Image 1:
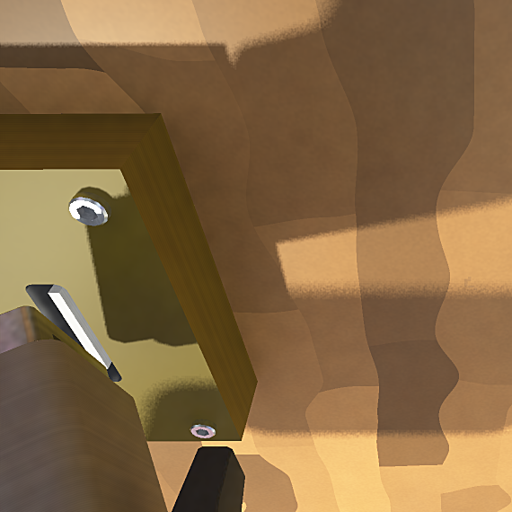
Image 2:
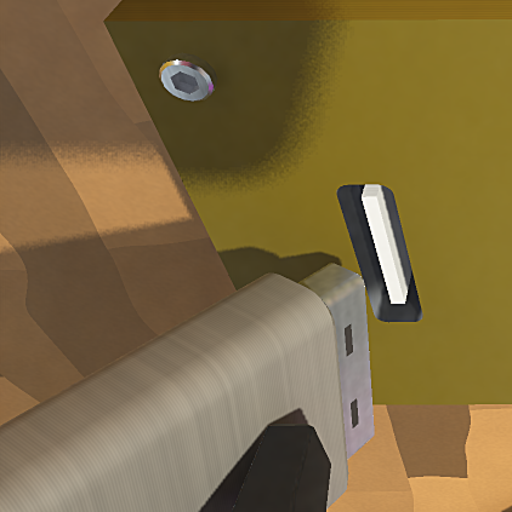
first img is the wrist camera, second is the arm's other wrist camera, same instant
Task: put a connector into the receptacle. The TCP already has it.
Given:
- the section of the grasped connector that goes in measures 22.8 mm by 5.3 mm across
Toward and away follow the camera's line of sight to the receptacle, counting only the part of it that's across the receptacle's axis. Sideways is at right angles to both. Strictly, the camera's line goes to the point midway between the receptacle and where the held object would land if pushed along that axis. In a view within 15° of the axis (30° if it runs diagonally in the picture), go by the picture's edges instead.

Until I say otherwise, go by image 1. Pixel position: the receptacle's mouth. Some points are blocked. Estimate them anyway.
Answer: (77,337)

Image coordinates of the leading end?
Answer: (52,347)

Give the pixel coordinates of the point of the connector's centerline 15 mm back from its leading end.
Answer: (76,448)

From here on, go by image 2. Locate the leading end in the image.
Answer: (353,353)

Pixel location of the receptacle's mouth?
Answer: (383,259)

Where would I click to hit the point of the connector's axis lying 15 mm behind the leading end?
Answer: (237,441)

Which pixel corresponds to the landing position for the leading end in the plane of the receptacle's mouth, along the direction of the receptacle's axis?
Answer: (367,298)

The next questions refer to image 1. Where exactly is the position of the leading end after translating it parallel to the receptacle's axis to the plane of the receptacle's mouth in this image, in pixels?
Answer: (78,306)

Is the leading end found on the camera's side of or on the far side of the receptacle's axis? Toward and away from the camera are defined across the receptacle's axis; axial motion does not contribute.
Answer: camera's side

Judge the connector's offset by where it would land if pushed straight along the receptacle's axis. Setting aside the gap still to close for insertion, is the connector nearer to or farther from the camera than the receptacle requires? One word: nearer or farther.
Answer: nearer

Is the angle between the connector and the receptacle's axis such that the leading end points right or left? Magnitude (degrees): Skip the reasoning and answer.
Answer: 34° left

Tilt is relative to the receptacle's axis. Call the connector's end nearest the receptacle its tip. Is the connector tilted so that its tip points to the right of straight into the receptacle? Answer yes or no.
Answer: no
